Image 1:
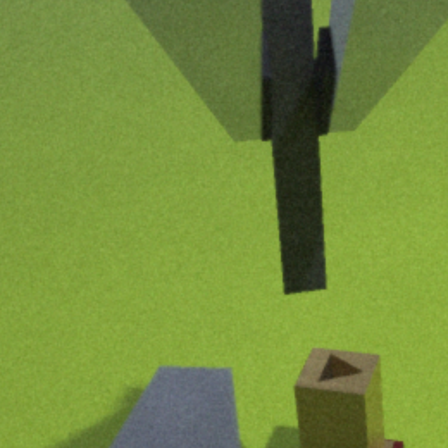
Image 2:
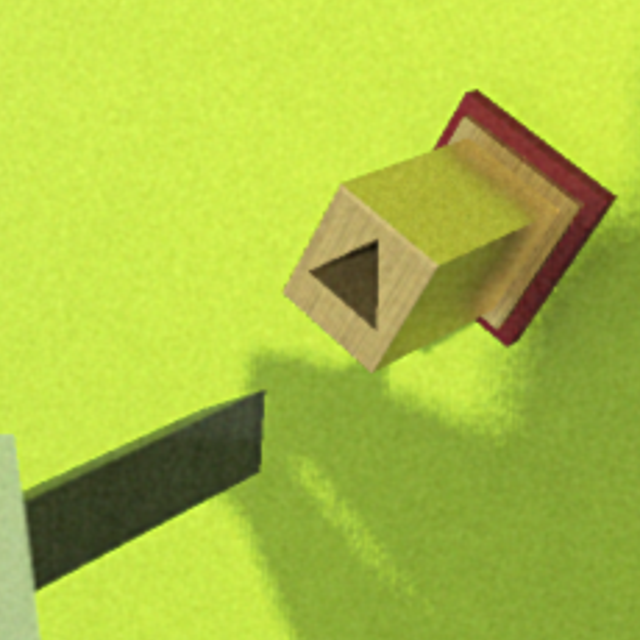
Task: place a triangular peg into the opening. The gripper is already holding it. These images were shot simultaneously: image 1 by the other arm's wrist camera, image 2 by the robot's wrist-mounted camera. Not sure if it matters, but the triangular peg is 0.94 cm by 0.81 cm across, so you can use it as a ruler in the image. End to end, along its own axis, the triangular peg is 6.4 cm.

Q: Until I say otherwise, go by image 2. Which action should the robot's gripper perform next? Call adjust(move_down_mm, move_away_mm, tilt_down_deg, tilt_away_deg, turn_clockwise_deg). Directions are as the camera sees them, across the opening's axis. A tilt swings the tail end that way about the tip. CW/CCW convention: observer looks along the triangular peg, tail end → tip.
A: adjust(-8.9, 0.9, 1, 1, -4)

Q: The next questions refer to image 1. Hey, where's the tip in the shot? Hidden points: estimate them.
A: (303, 285)

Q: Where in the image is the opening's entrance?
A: (337, 368)

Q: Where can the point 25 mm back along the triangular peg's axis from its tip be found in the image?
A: (296, 182)

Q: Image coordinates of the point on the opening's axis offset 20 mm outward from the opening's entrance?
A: (331, 299)

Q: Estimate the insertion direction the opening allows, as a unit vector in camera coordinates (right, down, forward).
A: [0.07, 0.83, 0.56]

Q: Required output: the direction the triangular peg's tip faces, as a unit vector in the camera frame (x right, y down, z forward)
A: [0.04, 0.83, 0.56]

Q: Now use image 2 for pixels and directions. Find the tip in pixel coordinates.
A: (241, 423)

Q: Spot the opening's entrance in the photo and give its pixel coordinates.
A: (354, 280)

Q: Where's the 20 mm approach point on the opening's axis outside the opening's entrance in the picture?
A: (250, 326)

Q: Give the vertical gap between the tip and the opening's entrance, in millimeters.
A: 28.8

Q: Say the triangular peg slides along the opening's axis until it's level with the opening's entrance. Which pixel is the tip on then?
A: (392, 346)

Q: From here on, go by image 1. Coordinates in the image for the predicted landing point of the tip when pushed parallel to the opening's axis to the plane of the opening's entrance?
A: (314, 388)
